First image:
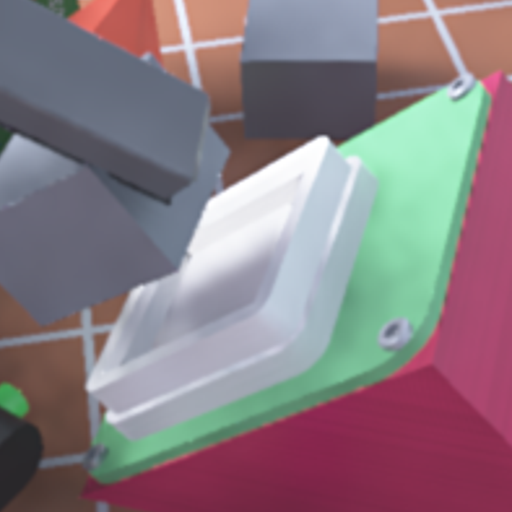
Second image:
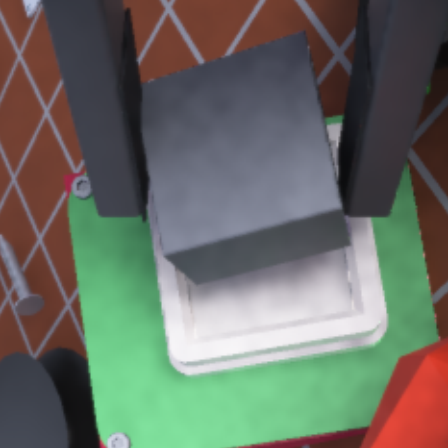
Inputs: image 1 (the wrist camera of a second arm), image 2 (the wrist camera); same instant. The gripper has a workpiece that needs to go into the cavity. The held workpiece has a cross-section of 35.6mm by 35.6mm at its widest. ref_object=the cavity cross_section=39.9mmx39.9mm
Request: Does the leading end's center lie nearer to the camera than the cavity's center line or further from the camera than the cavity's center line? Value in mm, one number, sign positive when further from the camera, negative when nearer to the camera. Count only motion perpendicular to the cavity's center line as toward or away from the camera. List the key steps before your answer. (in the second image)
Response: The second image: leading end at [257, 190], cavity at [260, 243]
The first image: leading end at [137, 239], cavity at [206, 263]
Let g be the gap along the axis, d the offset away from the second image's camera, and s the offset to the right in the second image
s ≈ 2.0 mm
In the second image it looks 11.4 mm out along the axis: 0.31 g + 0.95 d - 0.02 s = 11.4
In the first image it looks 13.0 mm out along the axis: 0.93 g - 0.27 d + 0.23 s = 13.0
Solving: g = 15.5 mm, d = 7.0 mm
Answer: 7.0
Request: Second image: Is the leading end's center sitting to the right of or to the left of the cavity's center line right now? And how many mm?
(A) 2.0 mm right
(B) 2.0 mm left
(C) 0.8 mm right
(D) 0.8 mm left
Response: A
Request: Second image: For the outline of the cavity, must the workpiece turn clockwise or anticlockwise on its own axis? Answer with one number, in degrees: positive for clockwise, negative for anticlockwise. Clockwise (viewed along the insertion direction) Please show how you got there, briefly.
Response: Across its leading end, its midline runs from [183, 211] to [335, 169]
Matched to the cavity, that would run from [182, 209] to [335, 171]
So it's rolled about 2° anticlockwise
Answer: 2
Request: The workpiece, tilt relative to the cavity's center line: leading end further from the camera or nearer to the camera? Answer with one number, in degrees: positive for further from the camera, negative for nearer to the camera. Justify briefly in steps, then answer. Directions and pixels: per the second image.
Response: If it were straight, the workpiece would be seen about 22° from end-on
It's seen about 22° from end-on
Its tail end leans 22 - 22 = 0°
Answer: 0
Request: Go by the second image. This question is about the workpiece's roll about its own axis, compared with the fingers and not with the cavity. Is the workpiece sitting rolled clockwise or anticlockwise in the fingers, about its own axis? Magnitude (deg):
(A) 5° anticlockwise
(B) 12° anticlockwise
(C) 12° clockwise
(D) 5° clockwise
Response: B
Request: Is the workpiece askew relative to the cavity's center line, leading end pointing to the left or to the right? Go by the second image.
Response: Right
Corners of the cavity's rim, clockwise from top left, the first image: [171, 235], [302, 162], [249, 298], [110, 364]
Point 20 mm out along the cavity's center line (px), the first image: [138, 197]
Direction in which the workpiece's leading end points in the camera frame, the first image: [0.60, 0.68, 0.43]
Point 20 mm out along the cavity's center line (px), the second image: [253, 215]
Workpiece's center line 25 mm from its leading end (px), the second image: [233, 146]
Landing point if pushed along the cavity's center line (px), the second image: [262, 214]
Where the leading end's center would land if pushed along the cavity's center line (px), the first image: [190, 290]
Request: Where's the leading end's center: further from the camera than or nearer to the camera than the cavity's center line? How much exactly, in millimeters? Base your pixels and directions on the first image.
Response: Nearer, 4.0 mm
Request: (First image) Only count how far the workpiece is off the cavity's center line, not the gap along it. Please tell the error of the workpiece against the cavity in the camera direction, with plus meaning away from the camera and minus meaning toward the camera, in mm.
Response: -4.0 mm
